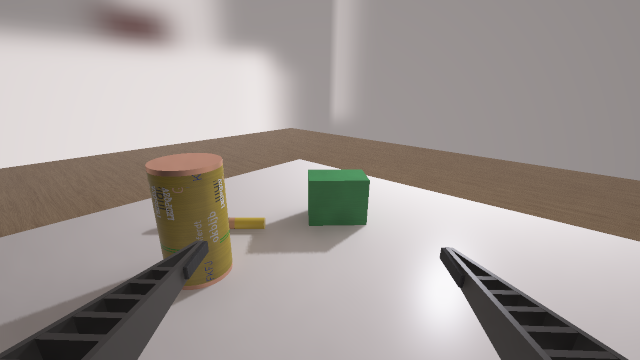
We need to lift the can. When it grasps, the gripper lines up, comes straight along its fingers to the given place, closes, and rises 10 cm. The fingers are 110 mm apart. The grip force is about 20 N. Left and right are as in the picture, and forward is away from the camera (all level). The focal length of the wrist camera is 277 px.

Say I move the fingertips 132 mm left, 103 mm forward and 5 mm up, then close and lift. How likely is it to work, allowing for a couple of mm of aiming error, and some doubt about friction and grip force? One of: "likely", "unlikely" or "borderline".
unlikely
